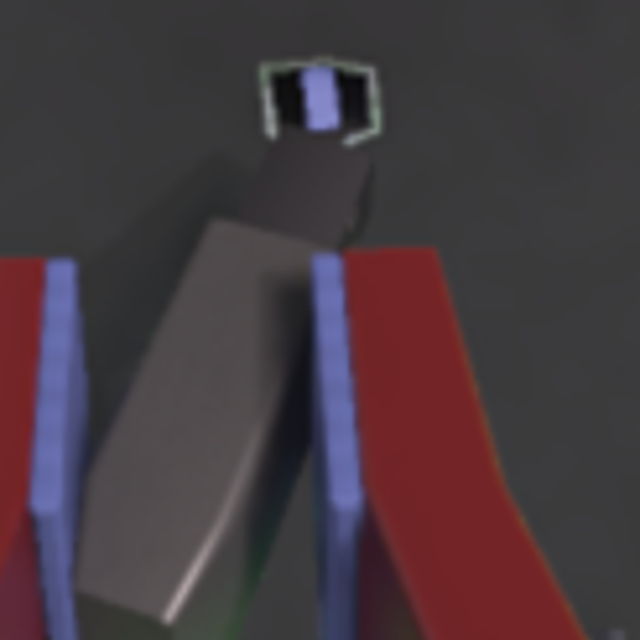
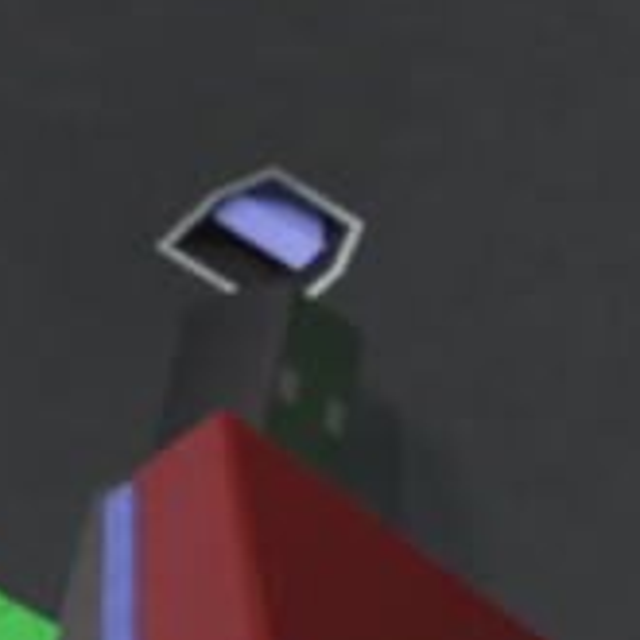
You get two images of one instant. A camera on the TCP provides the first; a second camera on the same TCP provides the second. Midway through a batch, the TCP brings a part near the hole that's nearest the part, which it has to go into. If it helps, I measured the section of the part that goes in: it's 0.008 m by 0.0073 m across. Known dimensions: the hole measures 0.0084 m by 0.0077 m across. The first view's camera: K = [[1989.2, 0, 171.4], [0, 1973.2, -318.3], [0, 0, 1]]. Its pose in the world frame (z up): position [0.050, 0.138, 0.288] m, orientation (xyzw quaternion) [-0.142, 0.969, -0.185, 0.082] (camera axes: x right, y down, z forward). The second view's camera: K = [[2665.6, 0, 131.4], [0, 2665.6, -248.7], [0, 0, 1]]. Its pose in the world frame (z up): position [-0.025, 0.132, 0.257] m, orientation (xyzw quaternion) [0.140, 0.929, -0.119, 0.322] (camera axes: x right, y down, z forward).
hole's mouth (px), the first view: [321, 105]
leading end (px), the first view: [327, 169]
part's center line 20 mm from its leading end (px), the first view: [237, 380]
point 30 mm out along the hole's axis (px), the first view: [350, 427]
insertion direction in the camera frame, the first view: [0.00, -0.52, 0.85]
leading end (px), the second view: [284, 322]
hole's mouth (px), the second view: [268, 241]
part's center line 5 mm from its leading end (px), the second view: [266, 403]
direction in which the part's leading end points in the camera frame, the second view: [0.23, -0.73, 0.64]
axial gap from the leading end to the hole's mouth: 6.1 mm
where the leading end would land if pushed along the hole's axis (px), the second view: [279, 247]
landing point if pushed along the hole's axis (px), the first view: [322, 112]

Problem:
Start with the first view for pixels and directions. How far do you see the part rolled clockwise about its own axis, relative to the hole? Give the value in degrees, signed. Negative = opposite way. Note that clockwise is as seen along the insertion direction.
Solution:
5

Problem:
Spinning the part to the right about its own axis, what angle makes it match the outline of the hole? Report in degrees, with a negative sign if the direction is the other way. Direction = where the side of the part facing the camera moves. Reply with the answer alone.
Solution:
-5

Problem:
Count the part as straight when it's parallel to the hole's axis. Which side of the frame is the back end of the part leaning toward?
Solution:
Left

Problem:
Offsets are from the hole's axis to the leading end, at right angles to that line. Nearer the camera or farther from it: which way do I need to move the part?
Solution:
Nearer the camera.

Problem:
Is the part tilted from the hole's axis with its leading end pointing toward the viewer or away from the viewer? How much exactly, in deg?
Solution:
toward, 1 degree
